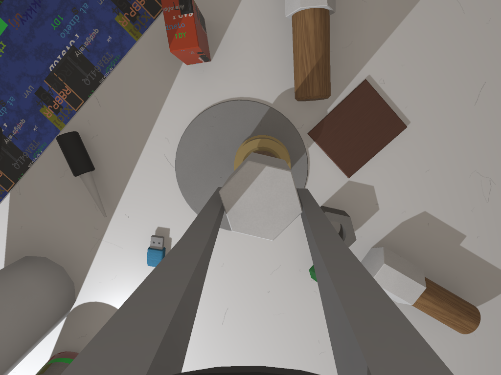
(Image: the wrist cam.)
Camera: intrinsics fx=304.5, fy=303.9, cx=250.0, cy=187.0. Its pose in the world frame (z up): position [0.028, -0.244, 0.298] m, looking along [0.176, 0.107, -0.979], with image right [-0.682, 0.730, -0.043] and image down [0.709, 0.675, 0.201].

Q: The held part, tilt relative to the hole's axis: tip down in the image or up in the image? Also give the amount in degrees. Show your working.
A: Tip at (262, 168)
50 mm back along its center line: (261, 179)
If it were straight, that would be at (261, 179)
The difference has a component of 0.1 px up in the image
At about 1.54 px/mm, that's 0.1 / 1.54 = 0.1 mm
Its back end leans asin(0.1 / 50) = 0° that way
Final answer: 0°
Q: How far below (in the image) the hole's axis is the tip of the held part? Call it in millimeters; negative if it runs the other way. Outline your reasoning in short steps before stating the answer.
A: Tip at (262, 168), hole at (262, 167)
Gap along the axis ≈ 7.8 mm
Pushed straight in, it lands at (262, 167)
Its miss has a component of 0.1 px up in the image
Scale that way ≈ 1.2 px/mm
Offset = 0.1 / 1.2 = 0.1 mm
Final answer: -0.1
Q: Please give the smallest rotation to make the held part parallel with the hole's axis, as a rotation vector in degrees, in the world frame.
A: [0, 0, 0]
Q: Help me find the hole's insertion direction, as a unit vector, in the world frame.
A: [0.00, 0.00, -1.00]
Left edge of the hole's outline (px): (244, 167)
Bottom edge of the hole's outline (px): (262, 184)
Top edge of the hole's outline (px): (262, 149)
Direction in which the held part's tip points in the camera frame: [0.04, -0.20, 0.98]
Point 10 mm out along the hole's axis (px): (262, 169)
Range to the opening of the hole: 25.1 cm
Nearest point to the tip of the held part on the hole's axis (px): (262, 168)
